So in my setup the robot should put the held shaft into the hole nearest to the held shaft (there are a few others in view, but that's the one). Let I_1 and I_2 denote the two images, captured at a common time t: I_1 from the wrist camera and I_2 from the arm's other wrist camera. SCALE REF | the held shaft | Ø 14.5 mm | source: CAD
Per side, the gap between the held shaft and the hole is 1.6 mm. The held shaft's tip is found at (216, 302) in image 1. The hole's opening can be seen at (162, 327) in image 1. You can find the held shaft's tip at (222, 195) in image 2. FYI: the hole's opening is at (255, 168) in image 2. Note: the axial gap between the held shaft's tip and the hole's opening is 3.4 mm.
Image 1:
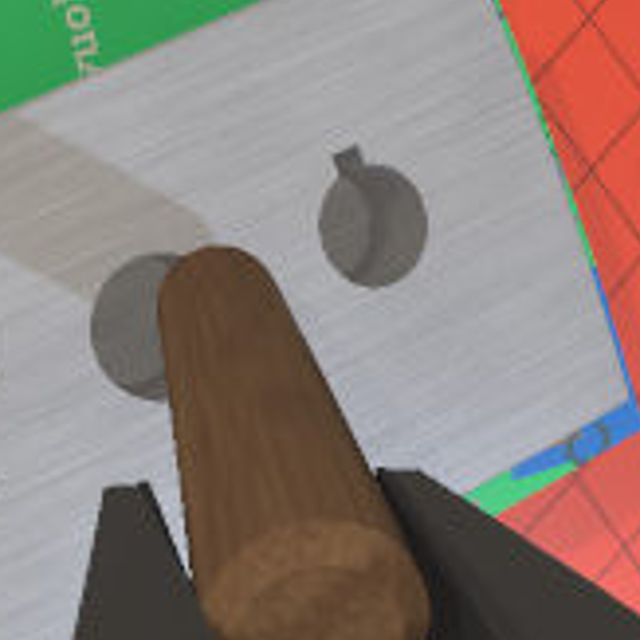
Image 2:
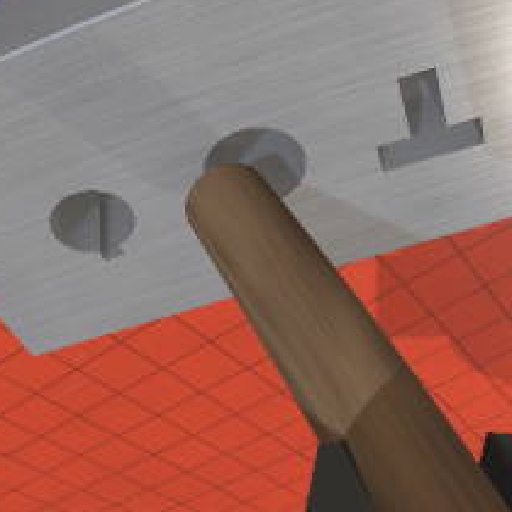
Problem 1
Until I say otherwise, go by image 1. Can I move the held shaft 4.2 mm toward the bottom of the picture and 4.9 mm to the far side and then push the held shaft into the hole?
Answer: No. That move goes the wrong way. Tilt the held shaft's tail end 14° toward the top of the picture and 11° to the far side, pivoting on its tip. Shift the held shaft 4.2 mm toward the bottom of the picture and 4.9 mm to the near side. Then push it straight in.
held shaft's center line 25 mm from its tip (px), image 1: (237, 366)
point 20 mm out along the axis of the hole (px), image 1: (215, 341)
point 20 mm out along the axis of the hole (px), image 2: (272, 253)
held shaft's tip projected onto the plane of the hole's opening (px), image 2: (220, 182)
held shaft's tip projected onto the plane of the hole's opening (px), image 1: (207, 301)
